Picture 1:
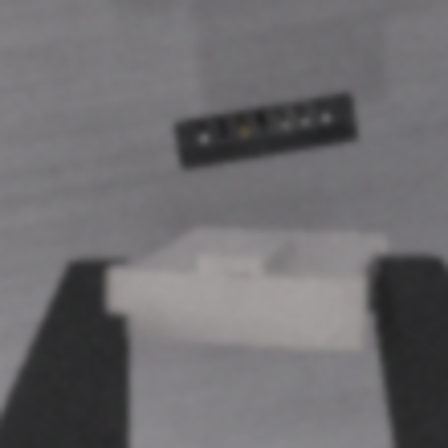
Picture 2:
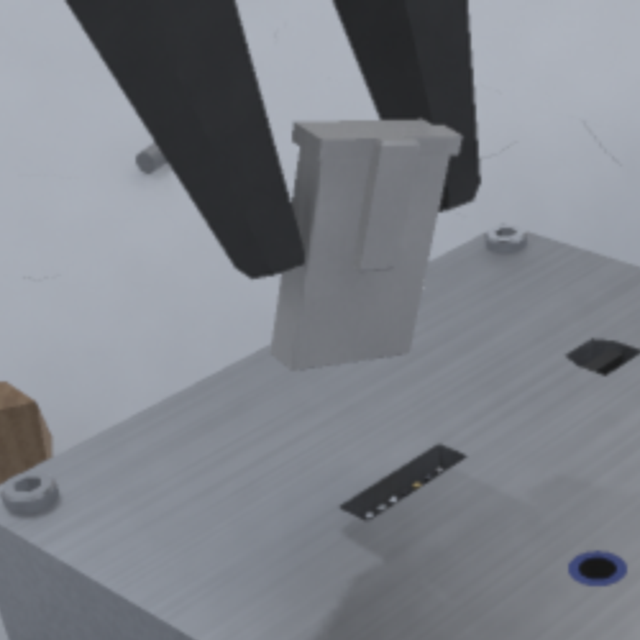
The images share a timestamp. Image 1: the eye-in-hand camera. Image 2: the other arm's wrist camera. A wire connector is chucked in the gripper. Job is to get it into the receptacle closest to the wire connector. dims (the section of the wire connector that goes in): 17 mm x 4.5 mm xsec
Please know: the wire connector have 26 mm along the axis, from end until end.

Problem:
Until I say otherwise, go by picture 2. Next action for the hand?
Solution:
Swing the wire connector's tail end 15° left and 3° to the near side, pivoting on its tip. Twist it 9° counterclockwise, as seen from its tail end. Shift the wire connector 5.7 mm right and 6.6 mm to the near side. Then push it straight in.

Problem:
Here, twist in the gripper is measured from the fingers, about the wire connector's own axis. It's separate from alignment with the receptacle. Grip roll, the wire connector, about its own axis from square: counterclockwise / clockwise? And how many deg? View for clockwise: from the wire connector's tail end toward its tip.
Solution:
1° clockwise
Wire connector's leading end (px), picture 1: [289, 255]
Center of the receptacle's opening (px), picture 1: [266, 131]
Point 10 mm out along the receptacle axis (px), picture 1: [274, 151]
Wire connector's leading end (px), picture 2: [341, 354]
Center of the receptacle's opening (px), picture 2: [404, 481]
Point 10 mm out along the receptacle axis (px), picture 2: [397, 406]
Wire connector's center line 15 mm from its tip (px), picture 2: [363, 229]
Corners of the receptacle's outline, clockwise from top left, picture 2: [336, 507], [438, 443], [469, 456], [367, 522]
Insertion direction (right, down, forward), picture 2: [0.04, 0.77, 0.63]
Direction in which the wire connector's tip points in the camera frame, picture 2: [-0.22, 0.80, 0.56]
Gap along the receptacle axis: 13.5 mm
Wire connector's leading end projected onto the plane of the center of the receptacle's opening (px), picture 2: [353, 456]
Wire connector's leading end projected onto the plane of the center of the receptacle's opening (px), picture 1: [277, 219]

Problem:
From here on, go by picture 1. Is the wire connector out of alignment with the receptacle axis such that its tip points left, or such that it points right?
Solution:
Right
